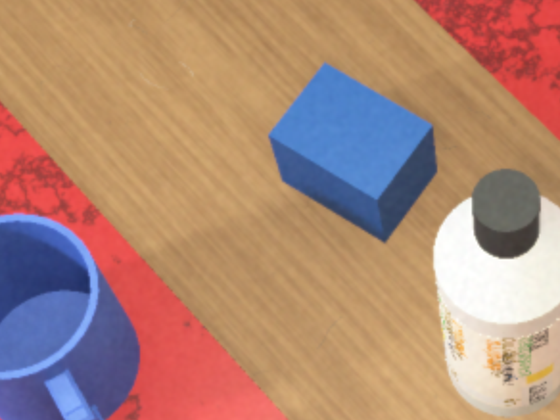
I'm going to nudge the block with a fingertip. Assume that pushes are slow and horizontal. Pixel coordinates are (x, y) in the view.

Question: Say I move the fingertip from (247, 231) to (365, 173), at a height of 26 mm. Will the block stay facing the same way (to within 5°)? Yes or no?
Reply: No
